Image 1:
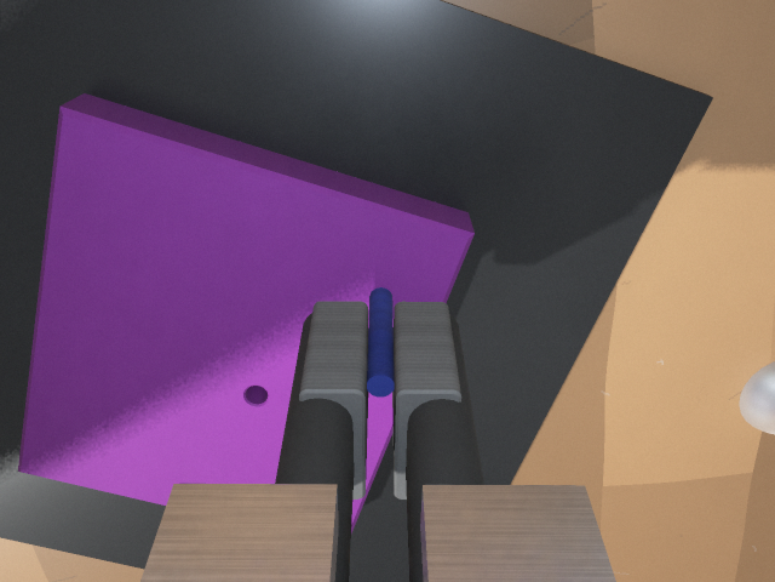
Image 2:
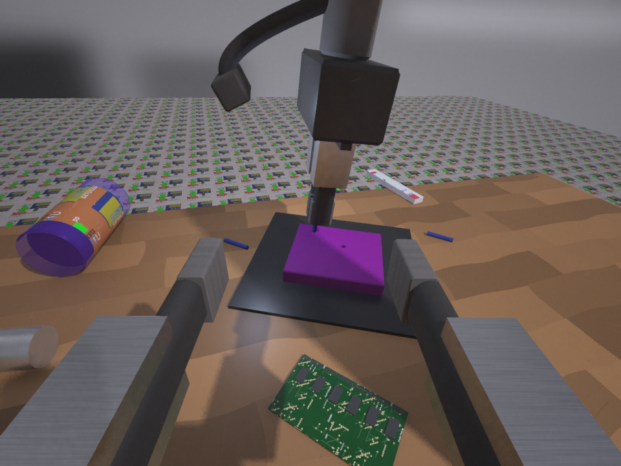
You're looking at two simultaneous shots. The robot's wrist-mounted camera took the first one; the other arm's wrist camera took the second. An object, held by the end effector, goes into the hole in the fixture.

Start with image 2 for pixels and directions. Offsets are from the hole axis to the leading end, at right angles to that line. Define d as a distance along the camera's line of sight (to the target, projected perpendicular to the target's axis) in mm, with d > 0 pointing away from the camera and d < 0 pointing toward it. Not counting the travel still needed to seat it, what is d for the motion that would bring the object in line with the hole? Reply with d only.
-22.4
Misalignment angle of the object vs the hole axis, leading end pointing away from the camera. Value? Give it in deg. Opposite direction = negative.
-1
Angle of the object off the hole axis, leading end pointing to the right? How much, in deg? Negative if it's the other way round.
-3
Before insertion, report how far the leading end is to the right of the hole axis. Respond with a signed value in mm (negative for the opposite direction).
-35.1
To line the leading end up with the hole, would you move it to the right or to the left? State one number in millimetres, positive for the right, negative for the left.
35.1
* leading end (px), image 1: (380, 297)
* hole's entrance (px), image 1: (256, 395)
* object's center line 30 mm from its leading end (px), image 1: (380, 378)
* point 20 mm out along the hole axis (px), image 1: (241, 449)
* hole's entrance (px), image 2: (343, 246)
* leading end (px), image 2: (314, 231)
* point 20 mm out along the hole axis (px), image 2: (345, 231)
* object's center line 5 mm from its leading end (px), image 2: (314, 227)
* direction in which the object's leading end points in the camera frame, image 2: [-0.11, 0.82, 0.56]
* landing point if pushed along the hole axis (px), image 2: (314, 231)
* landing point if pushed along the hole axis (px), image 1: (381, 295)
